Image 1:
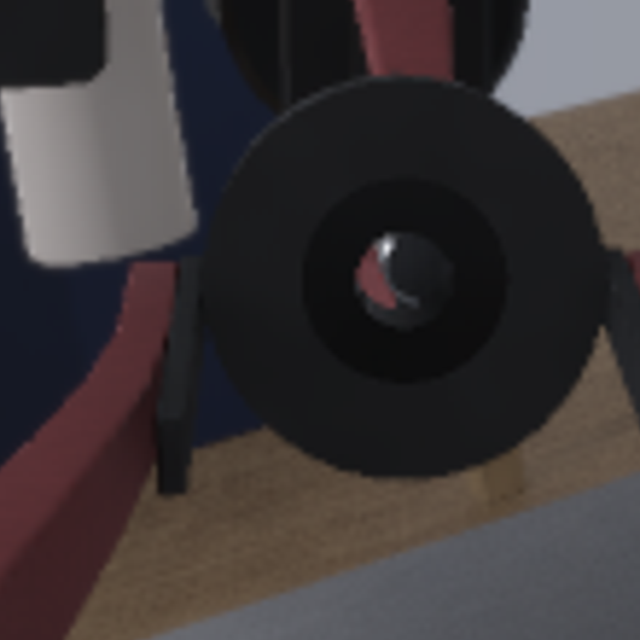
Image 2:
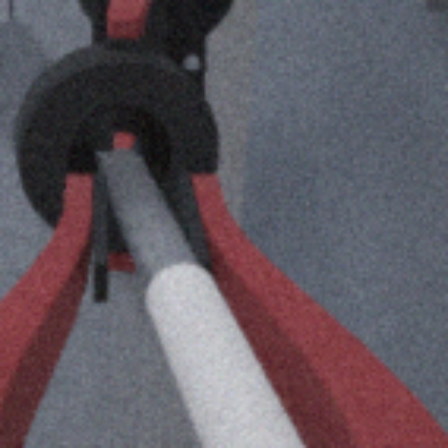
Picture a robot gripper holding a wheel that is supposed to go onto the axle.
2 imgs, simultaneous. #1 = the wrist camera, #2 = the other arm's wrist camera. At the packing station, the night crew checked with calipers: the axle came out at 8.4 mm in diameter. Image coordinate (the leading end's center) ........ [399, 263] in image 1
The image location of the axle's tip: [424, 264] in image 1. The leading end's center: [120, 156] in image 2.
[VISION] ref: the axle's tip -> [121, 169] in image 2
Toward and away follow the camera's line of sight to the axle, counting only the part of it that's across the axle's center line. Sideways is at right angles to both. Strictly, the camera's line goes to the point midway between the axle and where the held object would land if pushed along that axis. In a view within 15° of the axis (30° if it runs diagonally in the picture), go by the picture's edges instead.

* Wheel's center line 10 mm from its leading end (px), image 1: [404, 279]
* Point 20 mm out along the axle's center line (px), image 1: [436, 296]
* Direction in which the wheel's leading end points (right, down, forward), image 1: [0.01, -0.04, 1.00]
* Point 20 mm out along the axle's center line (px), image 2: [104, 133]
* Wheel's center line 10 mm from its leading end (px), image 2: [112, 138]
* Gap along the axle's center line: 0 mm
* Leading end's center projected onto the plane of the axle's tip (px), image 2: [120, 156]
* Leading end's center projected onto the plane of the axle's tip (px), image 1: [399, 263]
